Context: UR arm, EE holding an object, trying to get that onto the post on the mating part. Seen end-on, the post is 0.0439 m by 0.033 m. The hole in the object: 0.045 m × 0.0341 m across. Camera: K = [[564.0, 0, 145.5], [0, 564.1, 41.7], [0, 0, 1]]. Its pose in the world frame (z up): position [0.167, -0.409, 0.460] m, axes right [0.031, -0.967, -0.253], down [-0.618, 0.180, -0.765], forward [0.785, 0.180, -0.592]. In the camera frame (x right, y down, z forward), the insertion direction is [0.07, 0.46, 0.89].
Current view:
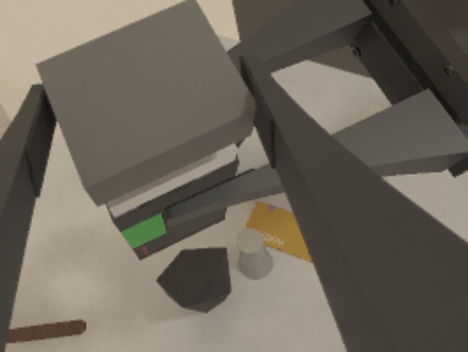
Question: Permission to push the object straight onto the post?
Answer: Yes. It's lined up and straight, so slide it straight on.
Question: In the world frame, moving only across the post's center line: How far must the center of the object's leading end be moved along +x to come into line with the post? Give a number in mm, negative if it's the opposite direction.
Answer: 0.2
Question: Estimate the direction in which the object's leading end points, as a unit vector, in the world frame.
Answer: [0.41, 0.17, -0.89]
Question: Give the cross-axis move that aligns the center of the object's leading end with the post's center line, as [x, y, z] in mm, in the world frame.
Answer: [0.2, 0.1, 0.1]
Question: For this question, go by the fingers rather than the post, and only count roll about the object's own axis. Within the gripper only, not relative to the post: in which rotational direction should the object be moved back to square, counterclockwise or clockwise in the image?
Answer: Clockwise
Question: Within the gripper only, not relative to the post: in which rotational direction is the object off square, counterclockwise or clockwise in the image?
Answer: Counterclockwise
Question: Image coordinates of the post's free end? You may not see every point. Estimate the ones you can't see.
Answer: [152, 132]
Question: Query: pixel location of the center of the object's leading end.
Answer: [149, 115]
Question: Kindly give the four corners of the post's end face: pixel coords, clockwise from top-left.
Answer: [71, 116], [191, 63], [237, 148], [109, 209]
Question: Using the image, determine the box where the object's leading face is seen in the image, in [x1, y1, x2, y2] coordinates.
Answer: [53, 34, 251, 207]
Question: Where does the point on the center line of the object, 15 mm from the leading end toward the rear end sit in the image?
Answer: [145, 96]
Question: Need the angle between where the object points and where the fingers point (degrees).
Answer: 50.0
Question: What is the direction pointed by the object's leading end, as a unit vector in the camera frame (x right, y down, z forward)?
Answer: [0.07, 0.46, 0.88]
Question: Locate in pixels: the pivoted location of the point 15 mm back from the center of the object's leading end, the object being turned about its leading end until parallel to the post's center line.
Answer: [145, 96]
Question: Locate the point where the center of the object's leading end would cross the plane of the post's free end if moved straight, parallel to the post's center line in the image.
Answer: [152, 132]
